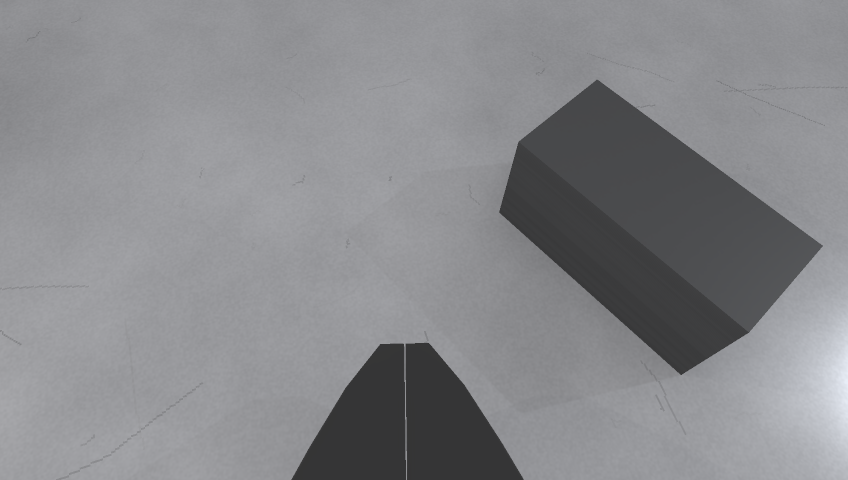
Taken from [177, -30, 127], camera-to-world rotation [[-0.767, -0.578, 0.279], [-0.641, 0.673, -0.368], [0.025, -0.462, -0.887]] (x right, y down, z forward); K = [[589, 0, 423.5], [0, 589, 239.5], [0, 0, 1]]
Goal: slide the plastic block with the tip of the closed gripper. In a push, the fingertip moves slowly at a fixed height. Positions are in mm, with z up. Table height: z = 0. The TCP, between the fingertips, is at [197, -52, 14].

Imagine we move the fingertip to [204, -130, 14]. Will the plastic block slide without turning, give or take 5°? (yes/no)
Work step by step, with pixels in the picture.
The push goes from [405, 376] to [588, 114].
In the picture, it goes mostly up.
The center of mass is at [639, 226].
The push's line passes left of the center of mass.
Pushing up, left of the center of mass, turns it clockwise.
Answer: no

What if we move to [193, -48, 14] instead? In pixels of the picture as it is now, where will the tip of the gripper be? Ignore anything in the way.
[404, 408]

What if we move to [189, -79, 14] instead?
[518, 304]

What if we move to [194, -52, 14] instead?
[413, 383]
